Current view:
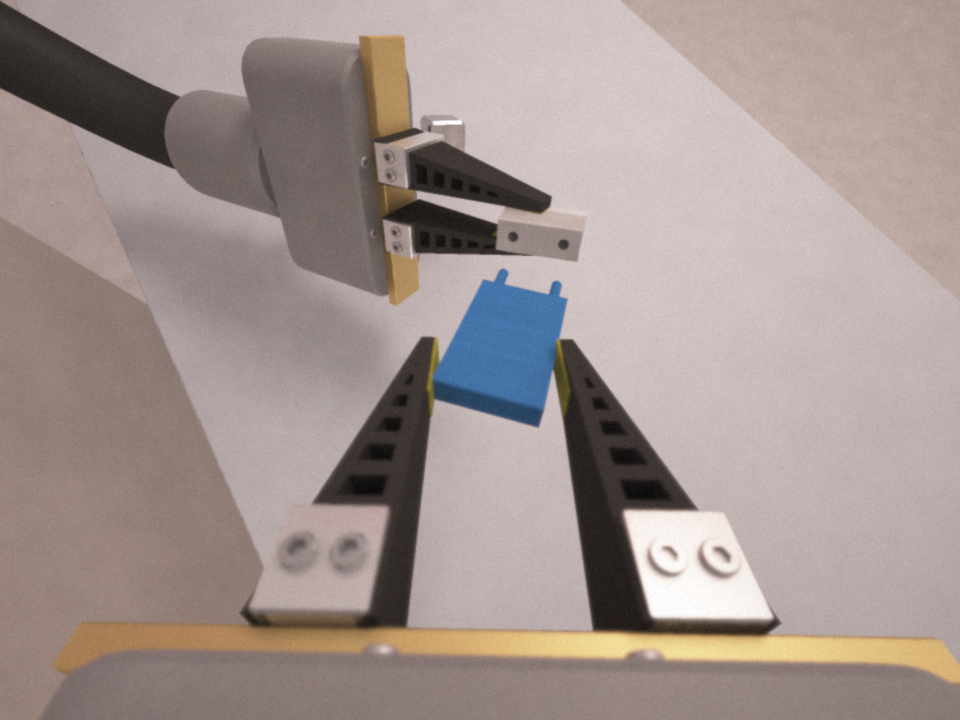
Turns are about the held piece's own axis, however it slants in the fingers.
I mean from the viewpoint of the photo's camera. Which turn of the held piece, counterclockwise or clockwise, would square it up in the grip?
Counterclockwise
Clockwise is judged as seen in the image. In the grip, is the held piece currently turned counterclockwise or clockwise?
Clockwise
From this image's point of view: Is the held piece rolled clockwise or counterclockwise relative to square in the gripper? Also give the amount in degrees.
Clockwise, 5°
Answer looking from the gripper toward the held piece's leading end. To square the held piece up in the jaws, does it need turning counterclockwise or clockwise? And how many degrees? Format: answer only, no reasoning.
Counterclockwise, 5°
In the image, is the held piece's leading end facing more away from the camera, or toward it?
Away
